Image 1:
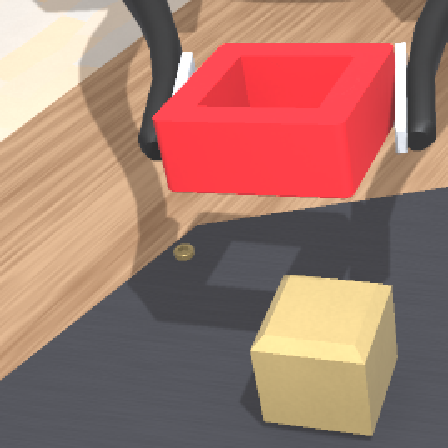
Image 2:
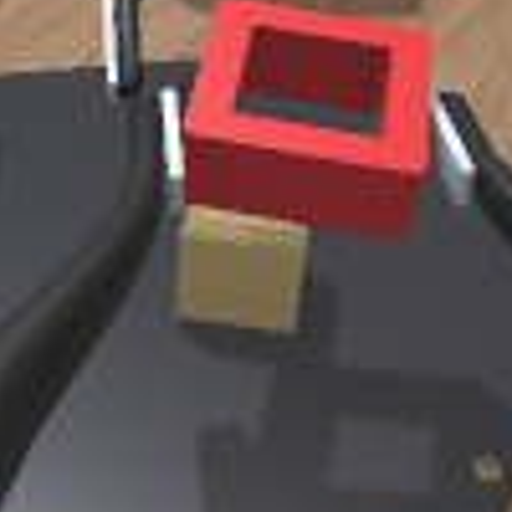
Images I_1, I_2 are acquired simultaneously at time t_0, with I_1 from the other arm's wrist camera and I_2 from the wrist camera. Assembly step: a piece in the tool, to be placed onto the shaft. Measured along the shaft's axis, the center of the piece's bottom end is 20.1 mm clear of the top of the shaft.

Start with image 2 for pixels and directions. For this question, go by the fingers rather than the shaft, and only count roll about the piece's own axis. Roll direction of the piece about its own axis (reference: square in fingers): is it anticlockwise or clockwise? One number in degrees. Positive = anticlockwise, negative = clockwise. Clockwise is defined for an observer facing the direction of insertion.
-13
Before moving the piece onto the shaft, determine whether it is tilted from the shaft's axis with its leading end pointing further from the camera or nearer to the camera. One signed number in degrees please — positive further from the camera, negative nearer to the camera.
8
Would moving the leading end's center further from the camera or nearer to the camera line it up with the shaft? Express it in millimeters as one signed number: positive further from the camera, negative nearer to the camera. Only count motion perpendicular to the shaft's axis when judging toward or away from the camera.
15.6
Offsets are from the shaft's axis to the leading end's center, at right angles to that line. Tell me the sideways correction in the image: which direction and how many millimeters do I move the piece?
Left, 7.0 mm
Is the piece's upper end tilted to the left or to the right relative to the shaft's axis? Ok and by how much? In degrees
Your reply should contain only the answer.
right, 3 degrees
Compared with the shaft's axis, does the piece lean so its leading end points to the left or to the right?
left
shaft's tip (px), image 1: (321,308)
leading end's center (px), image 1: (288,150)
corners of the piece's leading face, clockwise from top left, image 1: (234,109), (402,112), (352,200), (165,192)
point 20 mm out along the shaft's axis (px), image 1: (308,211)
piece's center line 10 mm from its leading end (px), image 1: (279,93)
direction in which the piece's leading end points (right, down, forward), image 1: [0.10, 0.82, 0.57]
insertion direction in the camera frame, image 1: [0.07, 0.73, 0.68]
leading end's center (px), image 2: (303,147)
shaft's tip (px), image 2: (250,195)
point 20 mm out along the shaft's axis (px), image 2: (260,87)
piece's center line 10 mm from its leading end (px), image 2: (313,92)
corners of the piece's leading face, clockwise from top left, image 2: (212,63), (416,98), (406,244), (172,202)
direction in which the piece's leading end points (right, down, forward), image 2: [-0.04, 0.83, 0.56]
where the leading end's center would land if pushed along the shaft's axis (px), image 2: (290,260)
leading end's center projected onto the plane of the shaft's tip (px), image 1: (302,246)
